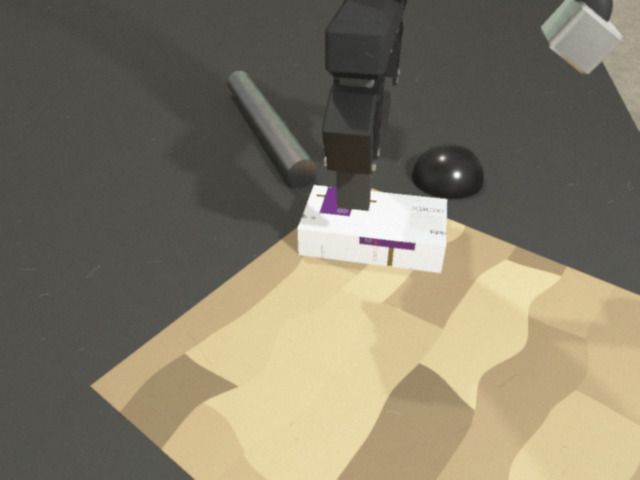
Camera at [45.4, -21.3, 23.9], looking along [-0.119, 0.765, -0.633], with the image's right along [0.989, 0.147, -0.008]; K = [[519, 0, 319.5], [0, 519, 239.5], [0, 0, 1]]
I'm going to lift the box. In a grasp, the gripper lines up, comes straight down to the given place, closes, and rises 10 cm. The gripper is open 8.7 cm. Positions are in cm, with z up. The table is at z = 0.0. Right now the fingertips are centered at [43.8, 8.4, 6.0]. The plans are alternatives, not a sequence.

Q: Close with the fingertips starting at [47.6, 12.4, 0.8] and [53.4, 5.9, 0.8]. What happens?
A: A finger catches its edge, and pushes it aside.

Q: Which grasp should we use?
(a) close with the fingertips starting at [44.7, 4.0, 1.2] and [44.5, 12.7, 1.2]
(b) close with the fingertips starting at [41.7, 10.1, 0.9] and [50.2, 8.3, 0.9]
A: (a)

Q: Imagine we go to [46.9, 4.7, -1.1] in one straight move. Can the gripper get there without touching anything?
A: No.

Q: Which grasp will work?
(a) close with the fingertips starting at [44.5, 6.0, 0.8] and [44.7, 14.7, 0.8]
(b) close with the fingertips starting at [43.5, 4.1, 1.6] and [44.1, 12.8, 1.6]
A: (b)

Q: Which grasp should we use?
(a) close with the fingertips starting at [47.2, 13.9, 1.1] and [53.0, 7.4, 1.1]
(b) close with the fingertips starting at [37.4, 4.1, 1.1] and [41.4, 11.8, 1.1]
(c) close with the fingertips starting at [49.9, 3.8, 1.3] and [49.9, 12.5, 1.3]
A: (c)

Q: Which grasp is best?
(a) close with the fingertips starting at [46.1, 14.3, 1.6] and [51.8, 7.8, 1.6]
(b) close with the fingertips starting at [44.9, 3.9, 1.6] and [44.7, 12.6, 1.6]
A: (b)

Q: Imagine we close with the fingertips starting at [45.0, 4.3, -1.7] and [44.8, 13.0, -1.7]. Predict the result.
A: A finger hits the table on the way in.
